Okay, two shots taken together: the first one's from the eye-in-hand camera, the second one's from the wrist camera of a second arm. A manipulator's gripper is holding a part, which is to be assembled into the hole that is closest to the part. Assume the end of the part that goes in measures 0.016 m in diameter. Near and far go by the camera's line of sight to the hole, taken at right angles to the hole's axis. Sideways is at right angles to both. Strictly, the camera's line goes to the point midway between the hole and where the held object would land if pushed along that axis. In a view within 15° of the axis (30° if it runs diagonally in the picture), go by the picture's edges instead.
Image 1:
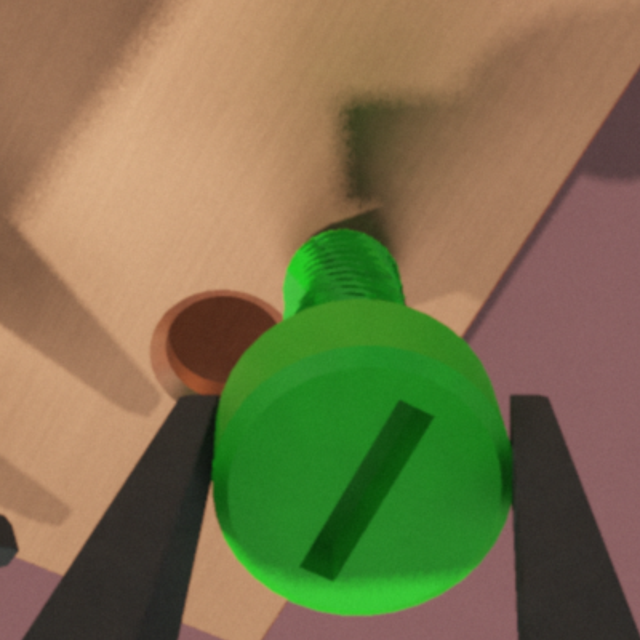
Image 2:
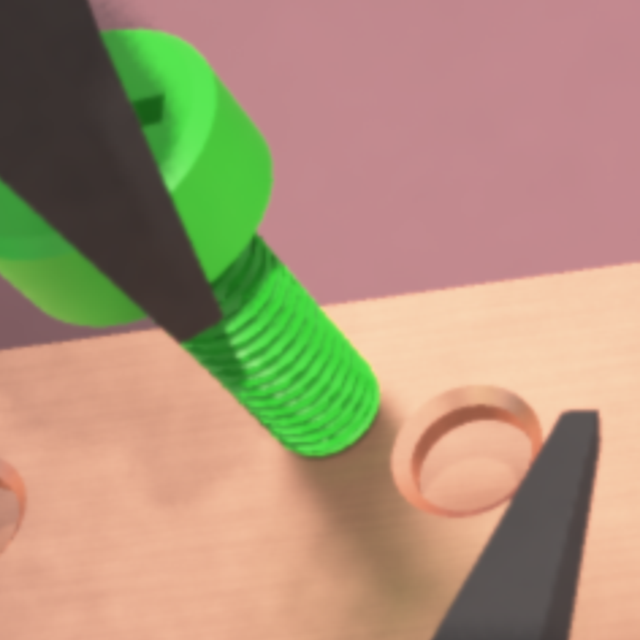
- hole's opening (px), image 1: (224, 355)
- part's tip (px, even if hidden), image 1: (342, 282)
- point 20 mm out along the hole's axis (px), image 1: (215, 432)
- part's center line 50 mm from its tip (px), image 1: (360, 447)
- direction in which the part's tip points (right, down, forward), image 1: [-0.11, -0.37, 0.92]
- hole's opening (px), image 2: (467, 449)
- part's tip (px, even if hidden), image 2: (328, 407)
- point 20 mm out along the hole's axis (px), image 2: (426, 369)
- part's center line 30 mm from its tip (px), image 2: (217, 287)
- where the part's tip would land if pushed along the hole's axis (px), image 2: (333, 415)
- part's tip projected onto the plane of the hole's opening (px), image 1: (341, 275)

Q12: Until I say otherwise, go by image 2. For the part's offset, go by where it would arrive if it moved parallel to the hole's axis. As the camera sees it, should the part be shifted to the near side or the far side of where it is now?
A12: the near side

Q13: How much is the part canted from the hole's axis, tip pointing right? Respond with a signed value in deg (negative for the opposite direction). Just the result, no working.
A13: 7
